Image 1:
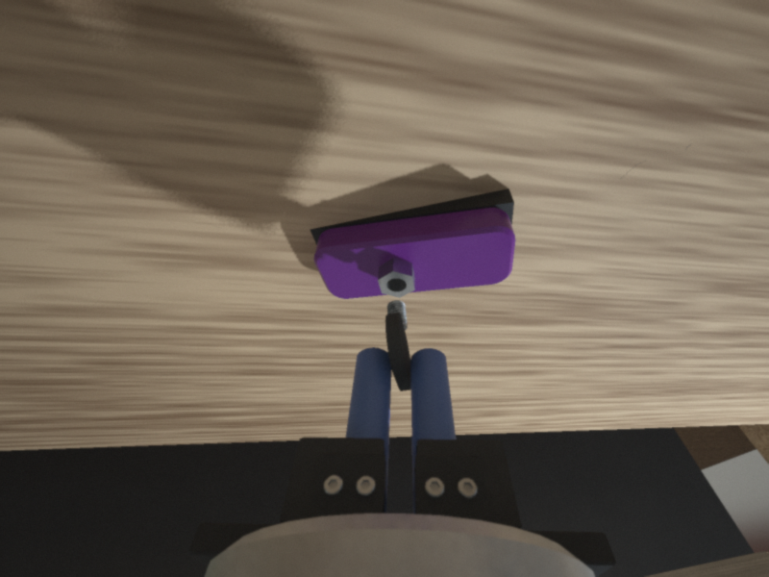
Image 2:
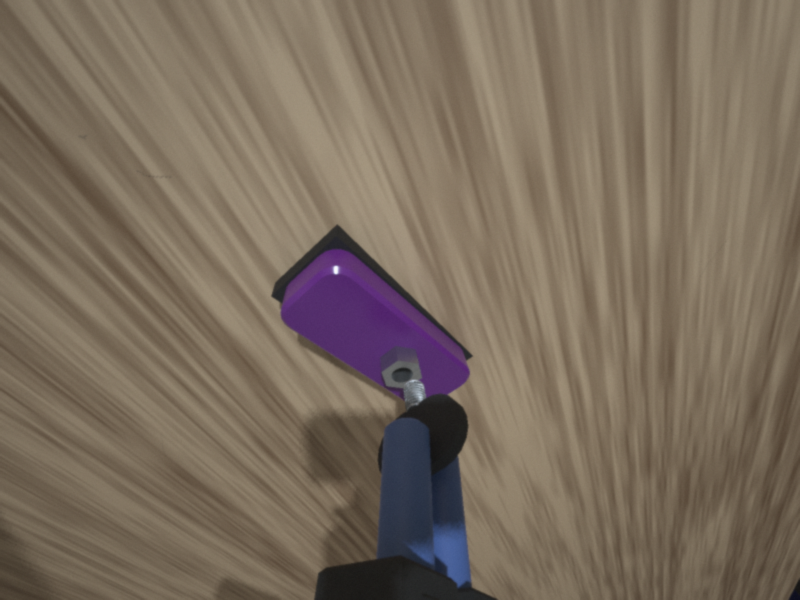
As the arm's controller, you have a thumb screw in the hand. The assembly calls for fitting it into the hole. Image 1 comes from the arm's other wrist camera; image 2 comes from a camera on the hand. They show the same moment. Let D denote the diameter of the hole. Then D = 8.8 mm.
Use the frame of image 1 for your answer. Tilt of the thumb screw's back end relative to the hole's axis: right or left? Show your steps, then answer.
Leading end at x=396, y=305
30 mm back along its center line: x=401, y=368
If it were straight, that would be at x=394, y=368
The difference has a component of 6.8 px right
At about 2.71 px/mm, that's 6.8 / 2.71 = 2.5 mm
Its back end leans asin(2.5 / 30) = 5° that way, so its leading end points left
=> right
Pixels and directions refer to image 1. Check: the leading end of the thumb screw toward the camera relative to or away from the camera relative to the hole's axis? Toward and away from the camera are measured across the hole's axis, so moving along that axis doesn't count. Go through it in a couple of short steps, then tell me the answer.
Image 1: leading end at x=396, y=305, hole at x=396, y=285
Image 2: leading end at x=413, y=386, hole at x=402, y=375
Let g be the gap along the axis, d the offset away from image 1's camera, and s the offset to the right in image 1
s ≈ 0.0 mm
In image 1 it looks 8.7 mm out along the axis: 0.73 g + 0.68 d = 8.7
In image 2 it looks 5.1 mm out along the axis: 0.75 g - 0.28 d - 0.6 s = 5.1
Solving: g = 8.3 mm, d = 3.9 mm
=> away
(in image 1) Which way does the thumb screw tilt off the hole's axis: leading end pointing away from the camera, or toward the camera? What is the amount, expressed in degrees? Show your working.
Leading end at x=396, y=305
30 mm back along its center line: x=401, y=368
If it were straight, that would be at x=394, y=368
The difference has a component of 0.1 px away from the camera
At about 1.34 px/mm, that's 0.1 / 1.34 = 0.1 mm
Its back end leans asin(0.1 / 30) = 0° that way
=> 0°
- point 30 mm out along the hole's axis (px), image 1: x=395, y=343
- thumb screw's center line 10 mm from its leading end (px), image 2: x=416, y=407
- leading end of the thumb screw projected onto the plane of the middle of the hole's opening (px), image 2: x=410, y=370
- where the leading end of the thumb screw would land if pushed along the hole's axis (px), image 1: x=396, y=291
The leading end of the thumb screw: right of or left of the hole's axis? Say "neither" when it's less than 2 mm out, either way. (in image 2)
right
